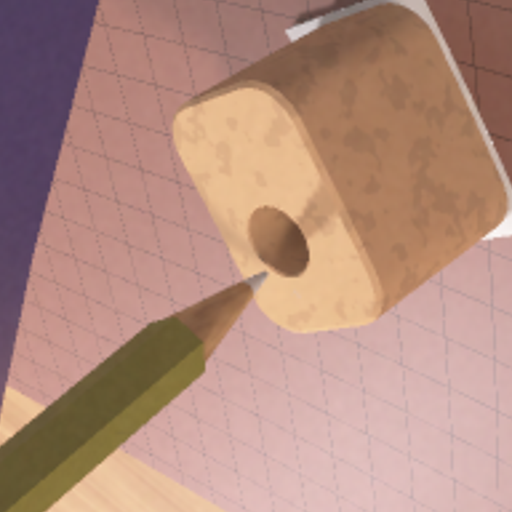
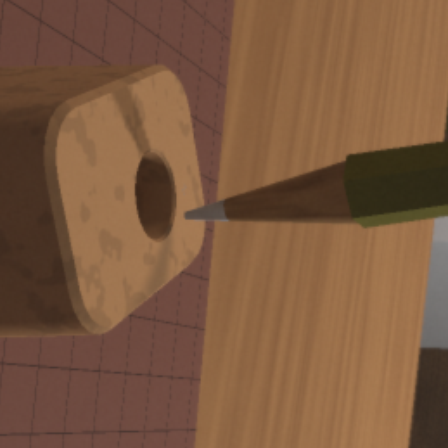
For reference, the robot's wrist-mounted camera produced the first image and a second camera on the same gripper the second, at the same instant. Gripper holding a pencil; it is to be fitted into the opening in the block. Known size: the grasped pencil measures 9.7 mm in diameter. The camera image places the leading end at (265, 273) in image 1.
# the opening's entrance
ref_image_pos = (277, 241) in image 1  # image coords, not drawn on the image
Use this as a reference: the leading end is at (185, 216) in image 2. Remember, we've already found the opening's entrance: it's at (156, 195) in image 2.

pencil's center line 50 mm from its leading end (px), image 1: (38, 464)
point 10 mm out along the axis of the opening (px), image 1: (230, 273)
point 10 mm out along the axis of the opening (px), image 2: (241, 193)
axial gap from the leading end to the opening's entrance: 1.4 mm
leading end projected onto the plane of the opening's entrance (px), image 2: (173, 216)
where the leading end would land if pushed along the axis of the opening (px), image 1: (272, 268)
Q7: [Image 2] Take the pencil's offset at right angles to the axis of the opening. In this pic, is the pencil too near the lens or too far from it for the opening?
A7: Too far
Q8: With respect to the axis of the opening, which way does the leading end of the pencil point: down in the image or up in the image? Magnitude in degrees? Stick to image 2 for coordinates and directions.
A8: down, 7°
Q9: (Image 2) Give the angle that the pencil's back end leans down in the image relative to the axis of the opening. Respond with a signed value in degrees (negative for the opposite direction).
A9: -7
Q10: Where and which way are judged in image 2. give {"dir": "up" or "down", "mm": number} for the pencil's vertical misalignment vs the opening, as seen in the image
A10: {"dir": "down", "mm": 2.6}
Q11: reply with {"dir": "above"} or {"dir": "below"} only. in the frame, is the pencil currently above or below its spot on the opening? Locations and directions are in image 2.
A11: {"dir": "below"}
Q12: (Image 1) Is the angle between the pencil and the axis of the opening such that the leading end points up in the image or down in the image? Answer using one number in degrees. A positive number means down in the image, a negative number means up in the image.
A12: -3
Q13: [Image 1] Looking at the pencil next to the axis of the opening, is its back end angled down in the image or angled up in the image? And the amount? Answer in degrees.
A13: down, 3°
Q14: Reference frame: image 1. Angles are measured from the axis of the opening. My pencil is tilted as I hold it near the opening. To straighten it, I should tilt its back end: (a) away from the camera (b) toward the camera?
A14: a
